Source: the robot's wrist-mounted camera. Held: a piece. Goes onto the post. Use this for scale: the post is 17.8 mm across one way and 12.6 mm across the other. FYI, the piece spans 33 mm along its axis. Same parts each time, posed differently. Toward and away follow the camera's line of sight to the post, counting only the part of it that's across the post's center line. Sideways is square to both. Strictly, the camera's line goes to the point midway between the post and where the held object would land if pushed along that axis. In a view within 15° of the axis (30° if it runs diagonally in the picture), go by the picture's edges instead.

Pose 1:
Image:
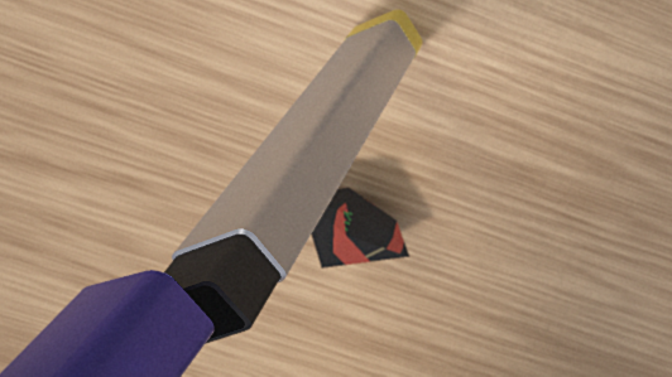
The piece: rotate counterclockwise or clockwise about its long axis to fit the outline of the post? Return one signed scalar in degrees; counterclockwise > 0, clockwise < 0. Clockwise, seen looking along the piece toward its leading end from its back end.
1

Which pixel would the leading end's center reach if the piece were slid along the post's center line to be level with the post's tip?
x=155, y=301

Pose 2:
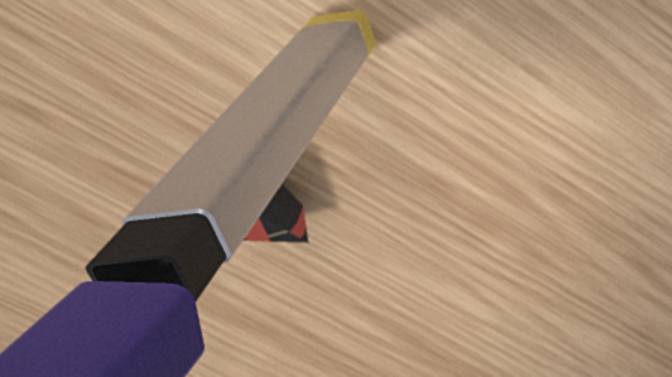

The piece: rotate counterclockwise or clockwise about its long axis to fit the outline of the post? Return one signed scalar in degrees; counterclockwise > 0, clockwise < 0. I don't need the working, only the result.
9

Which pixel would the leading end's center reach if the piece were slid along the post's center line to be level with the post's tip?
x=170, y=281

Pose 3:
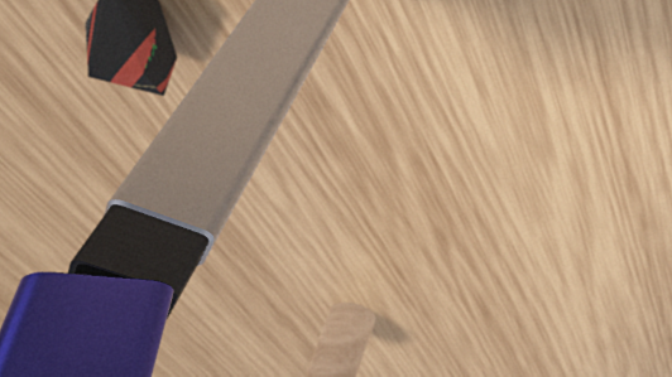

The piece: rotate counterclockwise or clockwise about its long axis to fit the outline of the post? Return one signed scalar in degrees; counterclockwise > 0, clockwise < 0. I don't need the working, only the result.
-2

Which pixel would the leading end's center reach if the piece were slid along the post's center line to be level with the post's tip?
x=111, y=276

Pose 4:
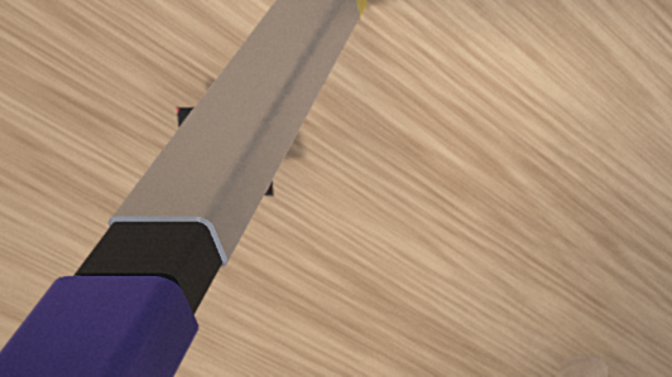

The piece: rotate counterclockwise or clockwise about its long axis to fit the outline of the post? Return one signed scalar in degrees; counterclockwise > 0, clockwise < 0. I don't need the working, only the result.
0

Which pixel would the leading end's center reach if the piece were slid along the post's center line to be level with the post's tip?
x=134, y=297

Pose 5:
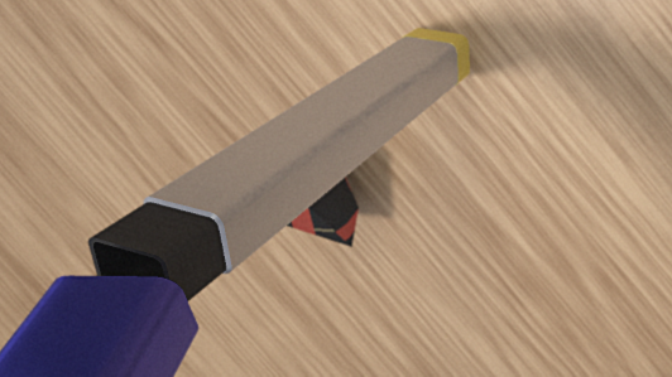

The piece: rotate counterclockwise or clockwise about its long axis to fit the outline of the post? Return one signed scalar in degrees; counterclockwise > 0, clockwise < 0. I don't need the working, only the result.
1

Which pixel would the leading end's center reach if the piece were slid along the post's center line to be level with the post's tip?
x=150, y=289

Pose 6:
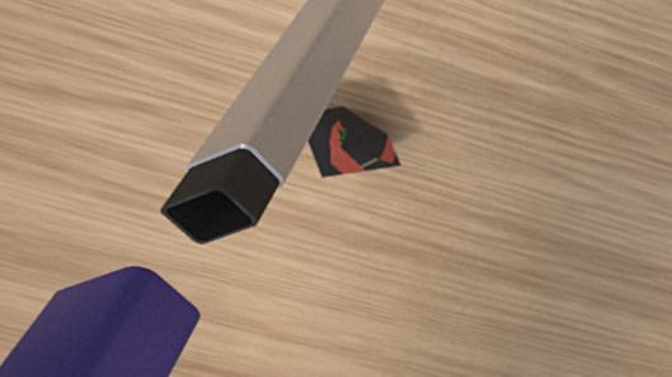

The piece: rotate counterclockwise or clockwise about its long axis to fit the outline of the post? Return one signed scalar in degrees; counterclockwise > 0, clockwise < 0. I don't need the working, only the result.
2

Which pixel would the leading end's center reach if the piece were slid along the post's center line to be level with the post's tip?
x=208, y=186

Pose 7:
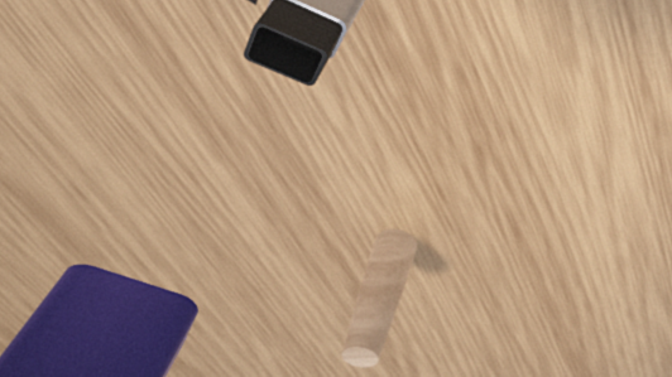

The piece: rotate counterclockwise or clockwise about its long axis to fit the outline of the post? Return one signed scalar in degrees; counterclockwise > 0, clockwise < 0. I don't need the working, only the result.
0

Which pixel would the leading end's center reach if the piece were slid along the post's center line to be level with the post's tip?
x=275, y=76

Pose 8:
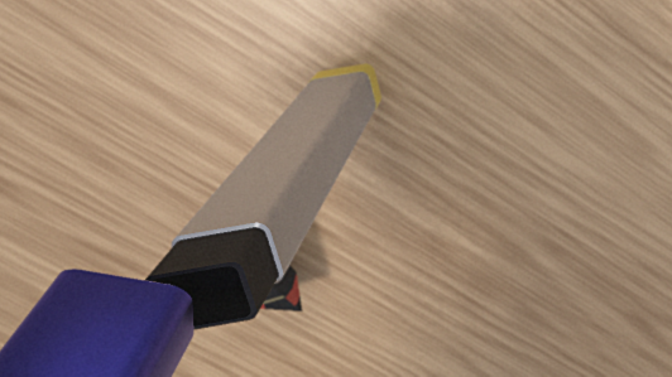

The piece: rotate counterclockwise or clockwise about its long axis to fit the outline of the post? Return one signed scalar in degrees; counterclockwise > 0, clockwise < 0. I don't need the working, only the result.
23

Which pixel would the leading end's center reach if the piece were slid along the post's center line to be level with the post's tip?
x=148, y=282
